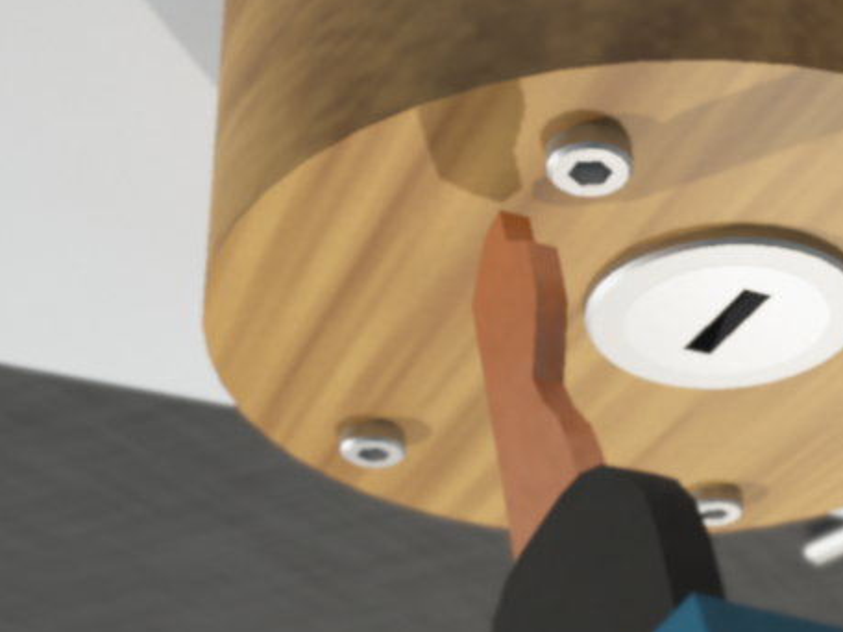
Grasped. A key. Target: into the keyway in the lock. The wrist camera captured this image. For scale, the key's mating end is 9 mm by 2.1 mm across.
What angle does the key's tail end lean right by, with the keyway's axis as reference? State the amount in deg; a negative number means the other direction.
8
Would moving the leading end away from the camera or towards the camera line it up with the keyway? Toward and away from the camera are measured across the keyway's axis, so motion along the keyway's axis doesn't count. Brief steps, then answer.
Leading end at (506, 228), keyway at (726, 322)
Gap along the axis ≈ 0.5 mm
Pushed straight in, it lands at (506, 221)
Its miss has a component of 108.7 px towards the camera
Scale that way ≈ 7.96 px/mm
Offset = 108.7 / 7.96 = 13.7 mm
=> Away
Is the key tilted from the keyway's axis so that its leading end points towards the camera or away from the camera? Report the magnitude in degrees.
Away, 12 degrees
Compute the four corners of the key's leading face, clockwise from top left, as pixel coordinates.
(499, 209), (529, 216), (513, 246), (483, 239)
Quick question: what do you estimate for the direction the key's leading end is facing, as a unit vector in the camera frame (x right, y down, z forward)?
[-0.19, -0.81, 0.55]
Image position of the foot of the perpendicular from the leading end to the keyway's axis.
(726, 328)
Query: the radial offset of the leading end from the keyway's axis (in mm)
20.1 mm
